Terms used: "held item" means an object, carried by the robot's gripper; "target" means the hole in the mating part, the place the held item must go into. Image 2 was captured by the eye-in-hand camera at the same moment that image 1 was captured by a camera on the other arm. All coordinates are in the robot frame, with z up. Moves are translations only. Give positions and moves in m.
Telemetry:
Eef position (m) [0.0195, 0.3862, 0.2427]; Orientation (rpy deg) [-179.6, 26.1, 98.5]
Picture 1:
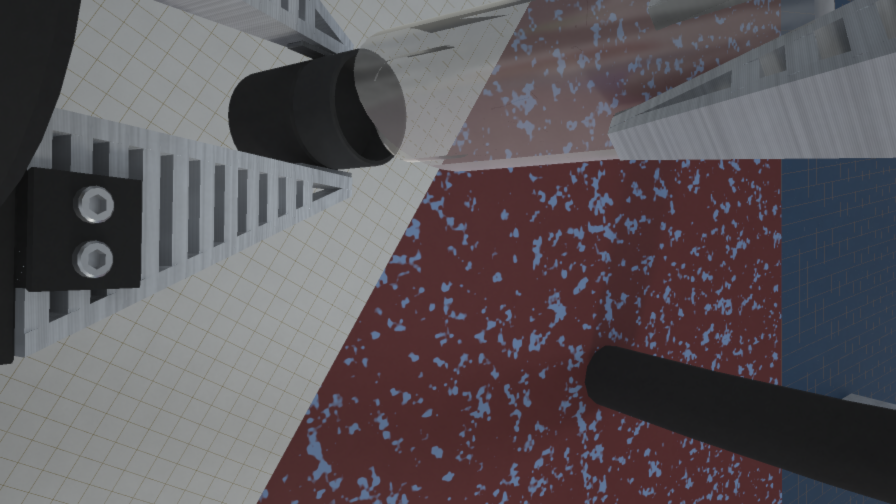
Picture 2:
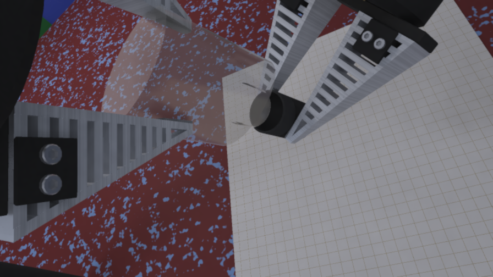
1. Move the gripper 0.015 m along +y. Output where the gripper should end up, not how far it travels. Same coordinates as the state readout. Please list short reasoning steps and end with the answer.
Now at [0.0195, 0.3862, 0.2427]
Move by [0.0000, 0.0150, 0.0000]
x: 0.0195 + 0.0000 = 0.0195
y: 0.3862 + 0.0150 = 0.4012
z: 0.2427 + 0.0000 = 0.2427
So: [0.0195, 0.4012, 0.2427]
